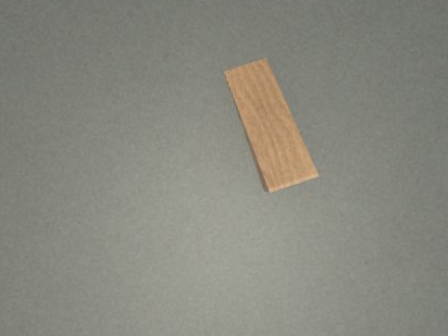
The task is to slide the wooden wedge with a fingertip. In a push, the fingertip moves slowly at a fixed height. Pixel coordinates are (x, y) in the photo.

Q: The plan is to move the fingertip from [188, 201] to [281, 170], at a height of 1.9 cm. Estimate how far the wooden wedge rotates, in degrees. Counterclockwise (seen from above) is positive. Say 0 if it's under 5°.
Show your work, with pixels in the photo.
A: In the photo, it goes mostly right.
The center of mass is at [272, 138].
The push's line passes below the center of mass.
Pushing right, below the center of mass, turns it counterclockwise.
Answer: 20
